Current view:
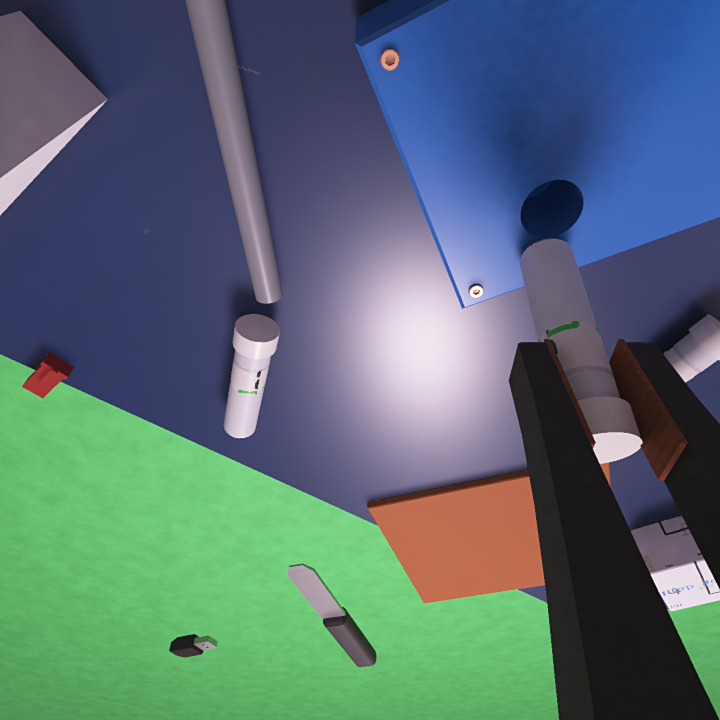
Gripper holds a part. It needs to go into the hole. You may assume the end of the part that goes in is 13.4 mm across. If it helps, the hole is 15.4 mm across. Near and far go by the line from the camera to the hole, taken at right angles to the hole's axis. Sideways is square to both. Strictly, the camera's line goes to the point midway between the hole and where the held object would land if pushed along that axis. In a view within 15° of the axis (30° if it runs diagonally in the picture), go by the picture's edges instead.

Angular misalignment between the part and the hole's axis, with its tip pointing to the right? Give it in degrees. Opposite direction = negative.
9
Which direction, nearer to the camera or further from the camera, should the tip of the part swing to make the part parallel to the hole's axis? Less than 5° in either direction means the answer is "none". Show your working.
Tip at [545, 255]
50 mm back along its center line: [593, 427]
If it were straight, that would be at [616, 386]
The difference has a component of 36.0 px further from the camera
At about 3.34 px/mm, that's 36.0 / 3.34 = 10.8 mm
Its back end leans asin(10.8 / 50) = 12° that way, so its tip points nearer to the camera
Answer: further
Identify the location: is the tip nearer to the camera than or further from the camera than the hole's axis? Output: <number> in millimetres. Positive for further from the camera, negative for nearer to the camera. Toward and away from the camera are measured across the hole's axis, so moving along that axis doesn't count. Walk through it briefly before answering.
Tip at [545, 255], hole at [551, 209]
Gap along the axis ≈ 1.8 mm
Pushed straight in, it lands at [543, 252]
Its miss has a component of 31.7 px further from the camera
Scale that way ≈ 3.27 px/mm
Offset = 31.7 / 3.27 = 9.7 mm
Answer: 9.7
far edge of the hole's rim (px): [564, 232]
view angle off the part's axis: 48°
